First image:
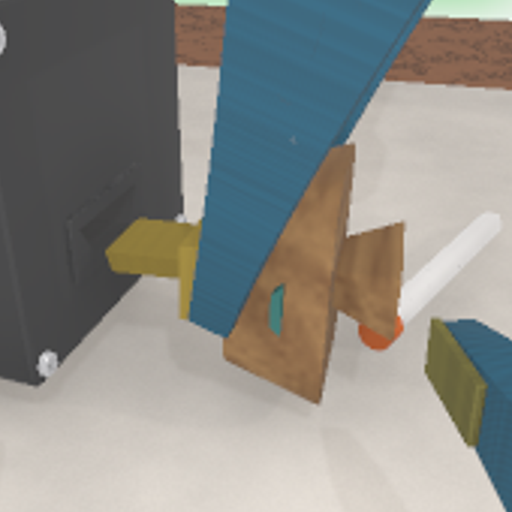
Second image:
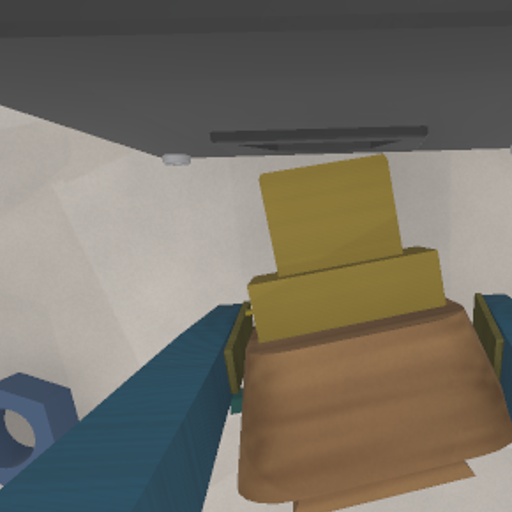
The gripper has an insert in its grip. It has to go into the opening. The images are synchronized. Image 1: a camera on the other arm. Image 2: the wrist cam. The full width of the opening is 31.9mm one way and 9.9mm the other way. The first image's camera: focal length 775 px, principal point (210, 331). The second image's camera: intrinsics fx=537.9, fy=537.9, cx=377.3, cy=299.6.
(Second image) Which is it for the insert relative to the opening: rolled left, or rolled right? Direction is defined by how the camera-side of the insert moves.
right

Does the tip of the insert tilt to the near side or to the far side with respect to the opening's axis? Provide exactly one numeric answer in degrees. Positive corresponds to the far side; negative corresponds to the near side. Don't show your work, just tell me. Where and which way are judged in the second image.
-1

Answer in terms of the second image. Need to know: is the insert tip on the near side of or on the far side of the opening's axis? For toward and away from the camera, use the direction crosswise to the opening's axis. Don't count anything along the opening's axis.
far side

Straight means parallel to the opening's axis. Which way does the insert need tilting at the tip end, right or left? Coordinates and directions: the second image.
Right

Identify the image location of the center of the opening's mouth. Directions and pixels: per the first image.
(111, 221)

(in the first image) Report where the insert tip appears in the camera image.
(122, 246)

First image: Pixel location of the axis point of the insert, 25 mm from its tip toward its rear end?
(211, 256)

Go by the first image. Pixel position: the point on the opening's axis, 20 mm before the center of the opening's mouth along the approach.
(179, 232)

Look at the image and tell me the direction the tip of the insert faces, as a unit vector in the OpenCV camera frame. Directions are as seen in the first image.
[-0.97, -0.13, 0.19]

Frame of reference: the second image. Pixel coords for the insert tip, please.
(322, 165)

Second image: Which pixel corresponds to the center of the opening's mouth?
(322, 146)

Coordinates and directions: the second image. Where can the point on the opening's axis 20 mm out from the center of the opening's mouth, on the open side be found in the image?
(327, 246)

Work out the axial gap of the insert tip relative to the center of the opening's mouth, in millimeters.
3.0

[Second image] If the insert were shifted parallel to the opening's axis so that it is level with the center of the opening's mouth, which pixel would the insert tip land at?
(321, 150)

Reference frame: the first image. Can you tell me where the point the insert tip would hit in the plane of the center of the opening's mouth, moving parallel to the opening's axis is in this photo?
(112, 244)
